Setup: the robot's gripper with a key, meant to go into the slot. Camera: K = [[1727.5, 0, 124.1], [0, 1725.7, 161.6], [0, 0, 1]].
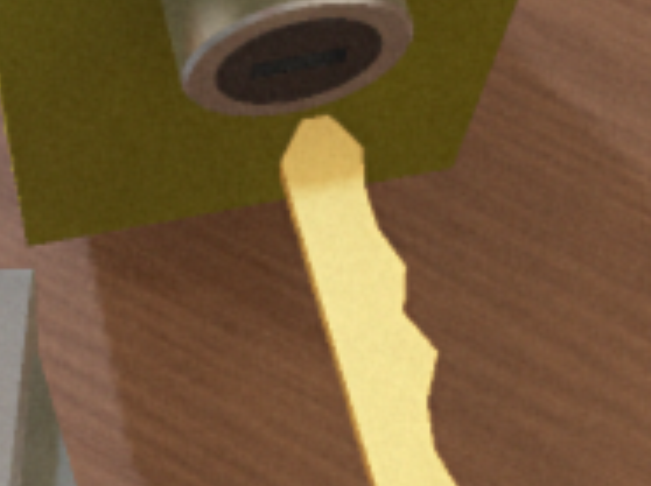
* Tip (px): (314, 123)
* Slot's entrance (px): (298, 62)
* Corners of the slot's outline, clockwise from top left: (251, 63), (347, 46), (344, 61), (249, 78)
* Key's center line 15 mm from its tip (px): (371, 311)
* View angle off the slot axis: 63.9 deg
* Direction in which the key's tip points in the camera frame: [-0.21, -0.86, 0.46]
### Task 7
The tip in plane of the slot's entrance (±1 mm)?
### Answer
No
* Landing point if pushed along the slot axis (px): (297, 63)
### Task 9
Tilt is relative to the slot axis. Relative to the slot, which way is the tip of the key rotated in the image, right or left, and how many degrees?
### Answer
Left, 1.8 degrees
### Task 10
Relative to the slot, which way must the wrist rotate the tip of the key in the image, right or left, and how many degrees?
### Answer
Right, 1.8 degrees
